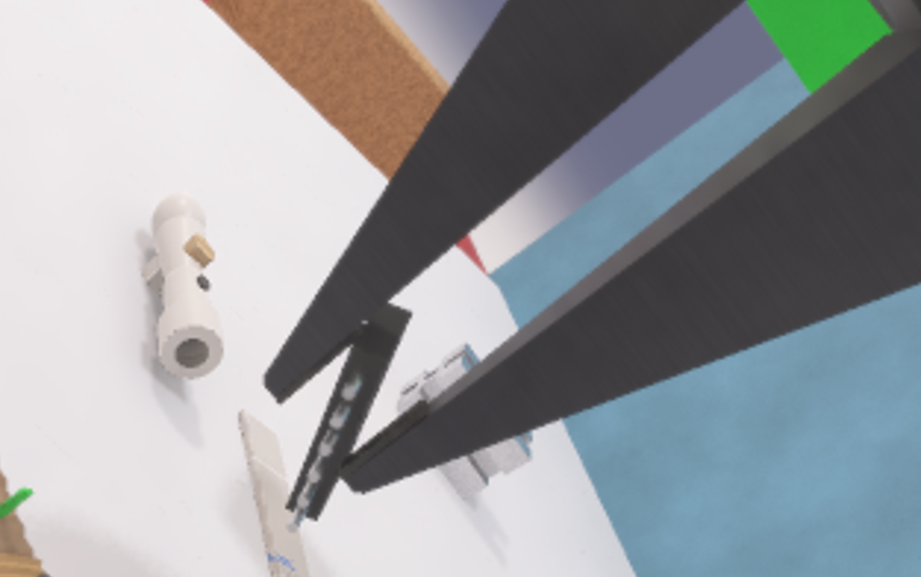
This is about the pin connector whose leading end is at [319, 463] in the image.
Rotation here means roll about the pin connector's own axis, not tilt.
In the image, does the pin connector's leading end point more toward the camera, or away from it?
toward

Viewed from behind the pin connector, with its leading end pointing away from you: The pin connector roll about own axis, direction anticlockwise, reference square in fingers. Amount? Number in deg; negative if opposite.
-29

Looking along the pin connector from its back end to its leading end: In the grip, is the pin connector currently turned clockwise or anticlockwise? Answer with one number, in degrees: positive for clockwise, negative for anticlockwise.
29
